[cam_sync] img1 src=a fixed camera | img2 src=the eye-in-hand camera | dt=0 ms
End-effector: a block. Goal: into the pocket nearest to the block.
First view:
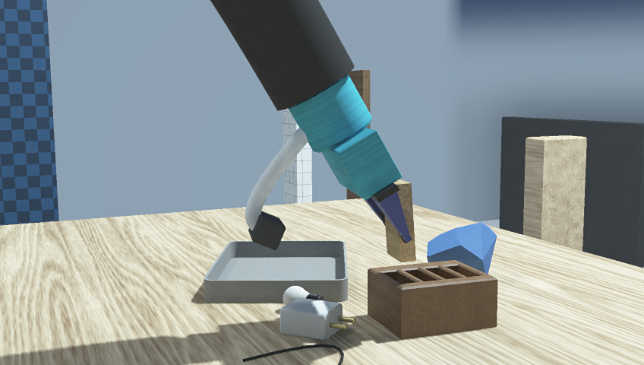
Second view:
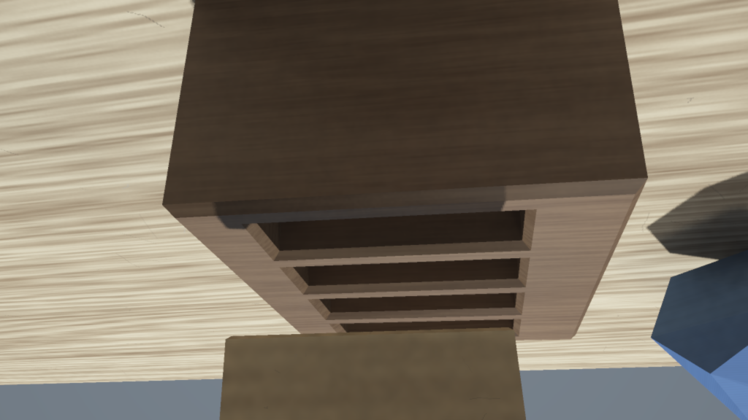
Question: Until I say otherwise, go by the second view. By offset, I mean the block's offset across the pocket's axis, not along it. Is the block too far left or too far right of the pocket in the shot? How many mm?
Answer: Left, 3.3 mm
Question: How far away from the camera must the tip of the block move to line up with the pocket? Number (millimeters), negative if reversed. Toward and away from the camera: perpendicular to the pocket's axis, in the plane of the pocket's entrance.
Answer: -0.7
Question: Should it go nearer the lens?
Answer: Yes
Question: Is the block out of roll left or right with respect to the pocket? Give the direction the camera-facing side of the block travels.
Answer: Right
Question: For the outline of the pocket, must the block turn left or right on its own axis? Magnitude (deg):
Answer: 9° left
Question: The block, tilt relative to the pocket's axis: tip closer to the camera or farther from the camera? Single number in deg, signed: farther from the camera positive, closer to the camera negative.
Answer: 3
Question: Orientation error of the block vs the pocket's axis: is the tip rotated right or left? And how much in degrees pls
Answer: 3° left
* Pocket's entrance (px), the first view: (399, 276)
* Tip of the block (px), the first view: (401, 257)
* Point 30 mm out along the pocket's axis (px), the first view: (399, 244)
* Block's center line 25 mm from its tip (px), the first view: (399, 230)
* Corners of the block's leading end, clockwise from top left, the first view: (388, 254), (401, 252), (415, 261), (400, 262)
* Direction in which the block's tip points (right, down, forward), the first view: [0.07, 0.99, 0.09]
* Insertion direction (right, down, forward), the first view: [0.01, 0.99, 0.13]
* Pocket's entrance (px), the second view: (391, 237)
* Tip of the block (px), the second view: (370, 343)
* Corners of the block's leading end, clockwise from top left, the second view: (231, 336), (508, 327), (495, 350), (245, 358)
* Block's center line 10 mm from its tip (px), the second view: (372, 406)
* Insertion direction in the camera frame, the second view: [0.02, -0.91, 0.41]
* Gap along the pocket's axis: 18.4 mm
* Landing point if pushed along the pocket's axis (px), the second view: (372, 239)
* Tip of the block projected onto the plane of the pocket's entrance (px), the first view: (401, 277)
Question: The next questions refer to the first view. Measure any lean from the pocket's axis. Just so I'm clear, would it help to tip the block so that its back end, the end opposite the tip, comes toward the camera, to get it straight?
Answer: Yes
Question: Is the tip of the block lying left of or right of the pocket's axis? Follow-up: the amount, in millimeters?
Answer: 1.6 mm right
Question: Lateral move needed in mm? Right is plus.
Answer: -1.6 mm
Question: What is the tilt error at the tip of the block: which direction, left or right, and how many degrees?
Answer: Right, 4°
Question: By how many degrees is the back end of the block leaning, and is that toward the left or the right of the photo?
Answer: 4°, toward the left.
